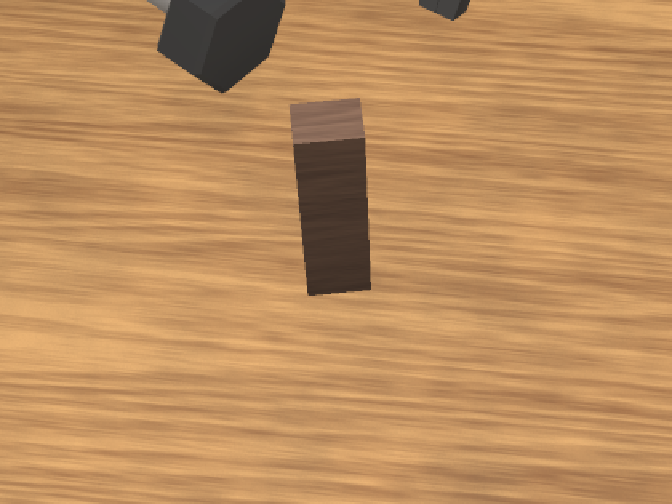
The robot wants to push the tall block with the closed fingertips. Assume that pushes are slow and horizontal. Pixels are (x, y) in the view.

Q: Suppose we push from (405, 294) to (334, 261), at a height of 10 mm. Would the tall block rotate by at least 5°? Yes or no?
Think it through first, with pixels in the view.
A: In the view, it goes mostly left.
The center of mass is at (332, 202). Projected to the push's height, it's at (336, 262).
The push's line passes through the center of mass.
Pushing left, through the center of mass, slides it with almost no turn.
Answer: No
